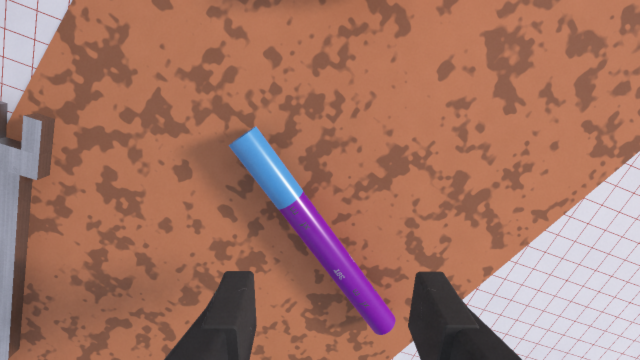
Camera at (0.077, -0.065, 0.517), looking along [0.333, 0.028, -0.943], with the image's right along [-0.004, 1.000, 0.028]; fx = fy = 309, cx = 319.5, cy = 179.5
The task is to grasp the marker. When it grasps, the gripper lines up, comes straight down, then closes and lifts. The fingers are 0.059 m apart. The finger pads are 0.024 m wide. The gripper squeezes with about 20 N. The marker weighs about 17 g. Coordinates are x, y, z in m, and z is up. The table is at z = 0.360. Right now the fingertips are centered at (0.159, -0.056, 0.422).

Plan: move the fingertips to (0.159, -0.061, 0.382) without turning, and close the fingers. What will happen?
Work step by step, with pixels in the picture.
Open fingertips: (259, 244) and (376, 245)
Their height above the table: 0.022 m
Way in: clear.
Between the pads: nothing. They close 0.006 m short of it.
Answer: The fingers miss it, and close on air.
